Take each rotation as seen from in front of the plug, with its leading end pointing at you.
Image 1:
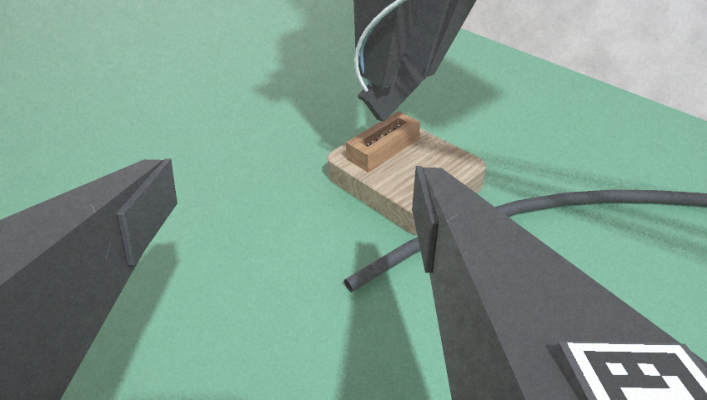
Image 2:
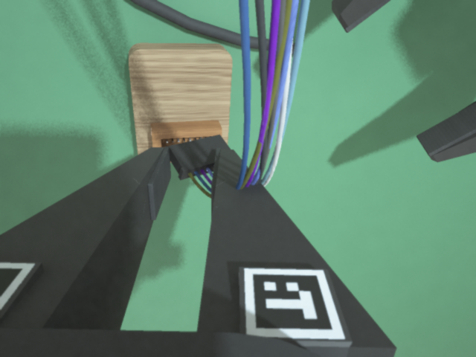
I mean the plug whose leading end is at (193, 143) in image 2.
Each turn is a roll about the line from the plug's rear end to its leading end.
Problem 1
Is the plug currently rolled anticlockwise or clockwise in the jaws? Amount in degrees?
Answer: 20° anticlockwise

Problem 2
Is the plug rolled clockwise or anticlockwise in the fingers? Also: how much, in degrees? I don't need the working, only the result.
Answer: 20° anticlockwise

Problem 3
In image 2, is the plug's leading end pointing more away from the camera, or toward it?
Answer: Away
